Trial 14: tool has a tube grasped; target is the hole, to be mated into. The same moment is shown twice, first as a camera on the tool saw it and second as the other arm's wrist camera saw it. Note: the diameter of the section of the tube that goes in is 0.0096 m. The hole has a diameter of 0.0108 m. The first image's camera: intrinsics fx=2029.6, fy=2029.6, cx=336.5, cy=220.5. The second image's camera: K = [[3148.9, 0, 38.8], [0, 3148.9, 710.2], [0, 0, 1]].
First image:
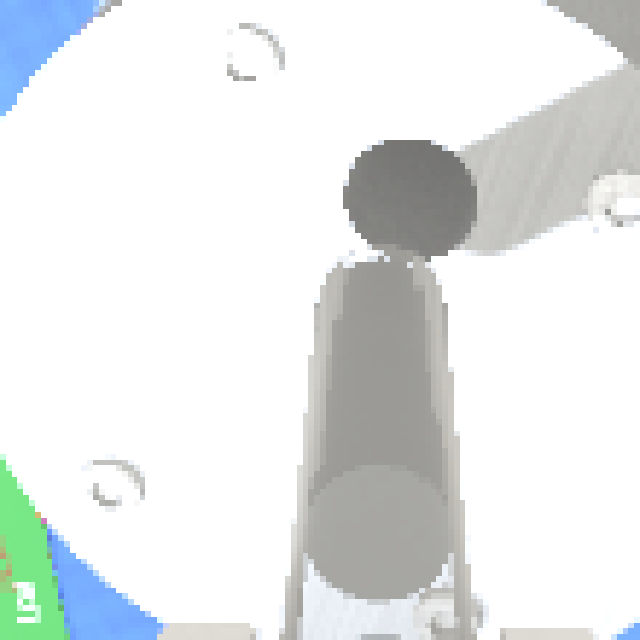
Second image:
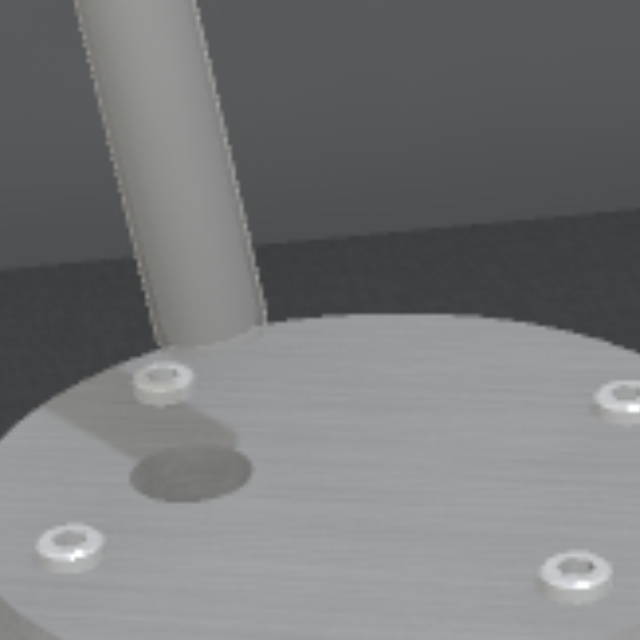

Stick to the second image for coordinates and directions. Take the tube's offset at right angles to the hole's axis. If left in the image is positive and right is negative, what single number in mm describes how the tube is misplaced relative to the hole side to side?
-2.9 mm
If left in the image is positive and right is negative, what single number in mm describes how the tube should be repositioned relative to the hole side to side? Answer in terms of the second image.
+2.9 mm
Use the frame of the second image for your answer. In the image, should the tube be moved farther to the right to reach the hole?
No
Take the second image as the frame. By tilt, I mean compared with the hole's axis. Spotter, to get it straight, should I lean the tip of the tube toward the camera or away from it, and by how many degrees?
Away from the camera, 9.7°
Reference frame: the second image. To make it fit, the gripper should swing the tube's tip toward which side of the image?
Left
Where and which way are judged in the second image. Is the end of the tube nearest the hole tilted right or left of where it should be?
right
